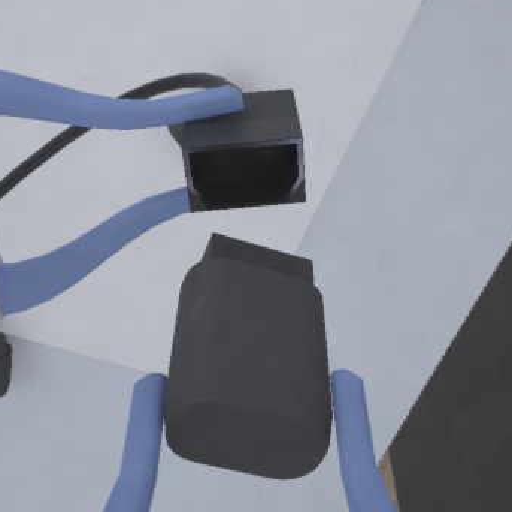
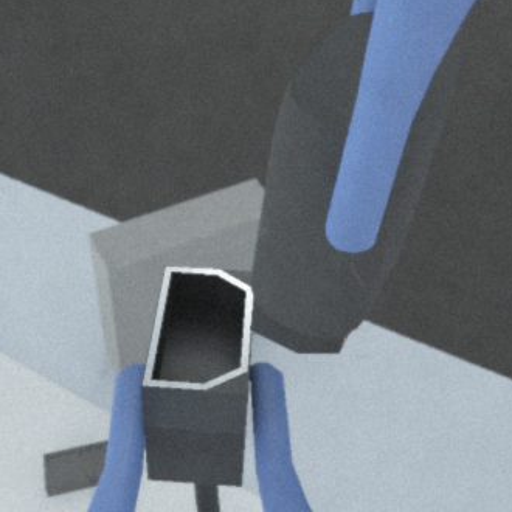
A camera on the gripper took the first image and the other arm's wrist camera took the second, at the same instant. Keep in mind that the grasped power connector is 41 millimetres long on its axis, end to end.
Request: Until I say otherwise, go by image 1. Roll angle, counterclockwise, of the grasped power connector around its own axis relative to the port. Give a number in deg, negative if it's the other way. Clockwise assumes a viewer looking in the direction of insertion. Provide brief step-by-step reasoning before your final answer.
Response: Across its tip, its midline runs from (203, 253) to (301, 281)
Matched to the port, that would run from (200, 270) to (305, 264)
So it's rolled about 24° clockwise
Answer: -24
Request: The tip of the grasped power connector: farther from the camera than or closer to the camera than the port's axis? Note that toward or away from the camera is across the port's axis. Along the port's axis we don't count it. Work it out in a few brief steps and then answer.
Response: Image 1: tip at (253, 267), port at (245, 175)
Image 2: tip at (320, 299), port at (202, 324)
Let g be the gap along the axis, d the offset away from image 1's camera, and s the offset to the right in image 1
s ≈ 0.5 mm
In image 1 it looks 18.7 mm out along the axis: 0.5 g + 0.87 d = 18.7
In image 2 it looks 3.5 mm out along the axis: 0.65 g - 0.1 d + 0.75 s = 3.5
Solving: g = 7.5 mm, d = 17.2 mm
Answer: Farther
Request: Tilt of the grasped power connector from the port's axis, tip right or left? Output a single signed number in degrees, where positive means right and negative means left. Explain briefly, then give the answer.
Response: Tip at (253, 267)
30 mm back along its center line: (249, 385)
If it were straight, that would be at (259, 375)
The difference has a component of 10.2 px left
At about 5.92 px/mm, that's 10.2 / 5.92 = 1.7 mm
Its rear end leans asin(1.7 / 30) = 3° that way, so its tip points right
Answer: 3
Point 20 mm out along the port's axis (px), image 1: (248, 232)
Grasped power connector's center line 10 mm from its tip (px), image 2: (331, 253)
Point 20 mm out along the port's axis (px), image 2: (202, 227)
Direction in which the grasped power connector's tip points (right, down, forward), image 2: [-0.10, 0.76, 0.64]
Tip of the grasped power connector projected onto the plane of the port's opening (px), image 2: (315, 333)
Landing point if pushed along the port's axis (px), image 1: (251, 246)
